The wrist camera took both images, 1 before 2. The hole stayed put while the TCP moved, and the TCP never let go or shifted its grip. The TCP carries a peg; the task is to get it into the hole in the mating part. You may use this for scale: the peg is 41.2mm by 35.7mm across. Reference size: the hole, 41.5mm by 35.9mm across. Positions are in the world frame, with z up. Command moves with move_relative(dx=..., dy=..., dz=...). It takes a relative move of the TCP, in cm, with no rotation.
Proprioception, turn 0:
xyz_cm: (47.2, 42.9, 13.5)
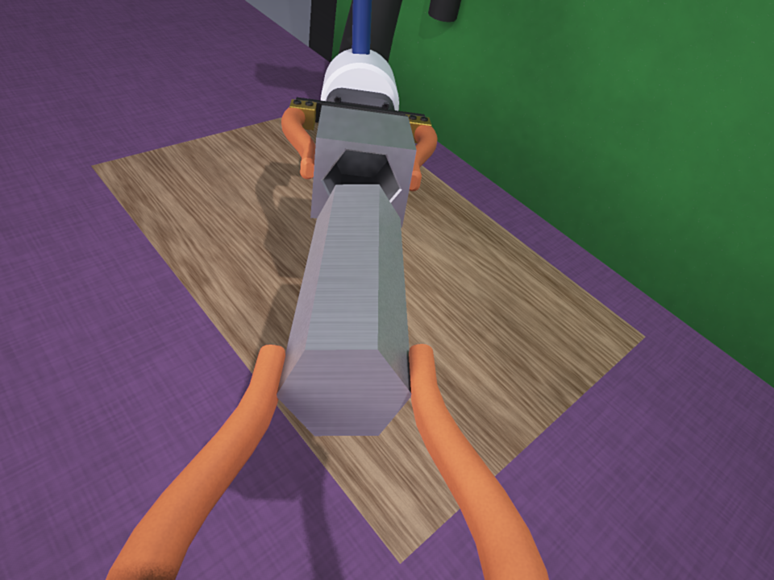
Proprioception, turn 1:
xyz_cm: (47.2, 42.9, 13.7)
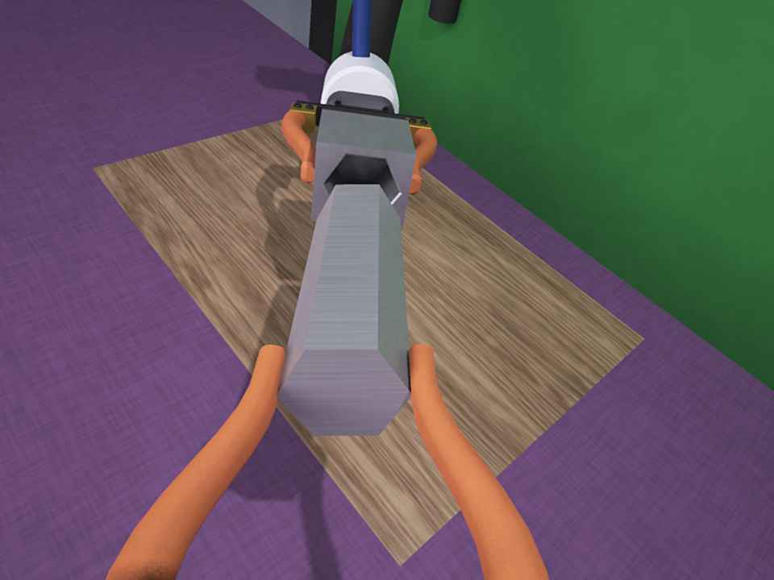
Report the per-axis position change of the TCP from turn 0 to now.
(0.0, 0.0, 0.2)
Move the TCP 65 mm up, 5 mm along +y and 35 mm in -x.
move_relative(dx=-3.5, dy=0.5, dz=6.5)
